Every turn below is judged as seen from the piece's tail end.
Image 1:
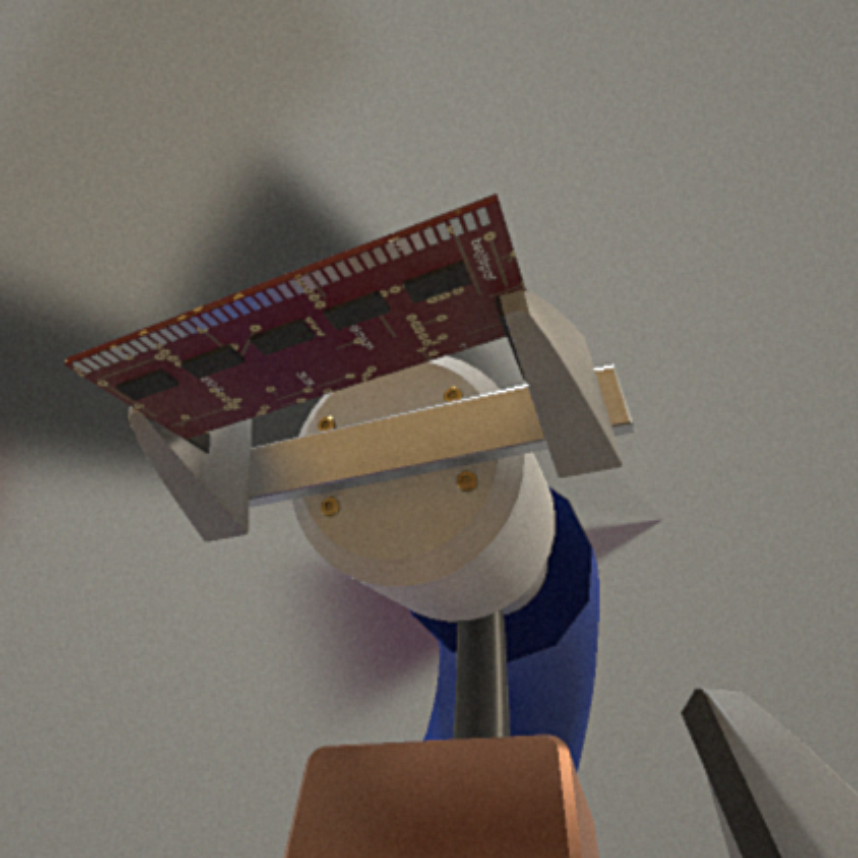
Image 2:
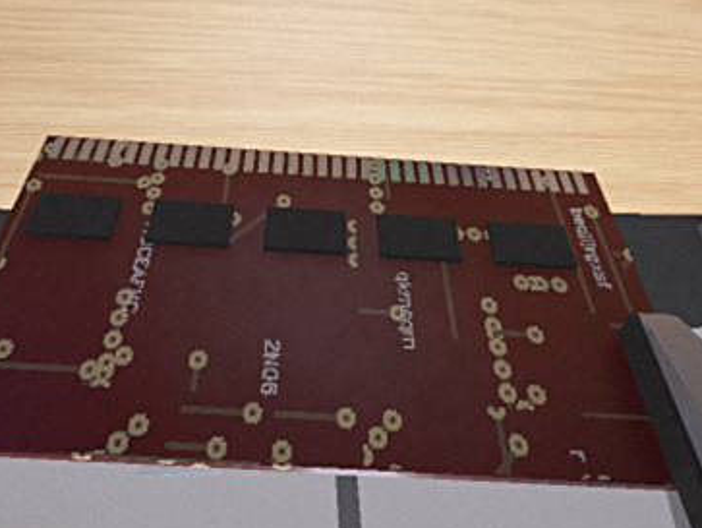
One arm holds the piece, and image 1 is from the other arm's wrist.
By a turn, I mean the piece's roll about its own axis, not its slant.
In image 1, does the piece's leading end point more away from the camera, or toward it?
toward

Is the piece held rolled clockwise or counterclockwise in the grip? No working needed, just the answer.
clockwise

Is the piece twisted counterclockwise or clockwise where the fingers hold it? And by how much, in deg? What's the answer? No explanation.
4° clockwise
